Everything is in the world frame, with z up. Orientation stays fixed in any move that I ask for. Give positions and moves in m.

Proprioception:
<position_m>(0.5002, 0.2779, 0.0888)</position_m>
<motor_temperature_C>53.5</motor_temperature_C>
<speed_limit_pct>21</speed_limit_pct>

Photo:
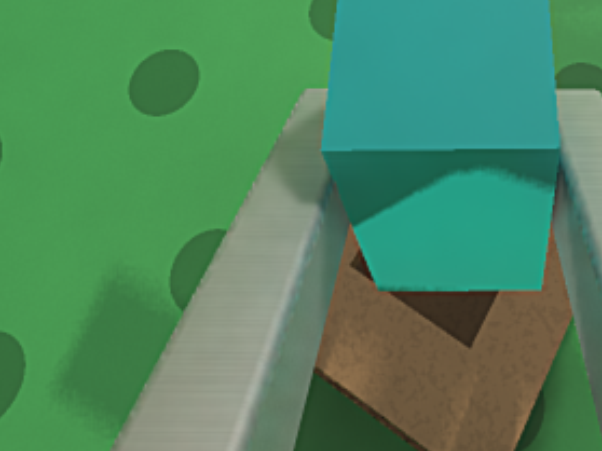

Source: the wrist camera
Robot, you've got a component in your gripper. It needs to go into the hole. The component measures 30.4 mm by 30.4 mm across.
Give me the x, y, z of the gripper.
(0.5002, 0.2779, 0.0888)

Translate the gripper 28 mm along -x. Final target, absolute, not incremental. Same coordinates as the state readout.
(0.4722, 0.2779, 0.0888)
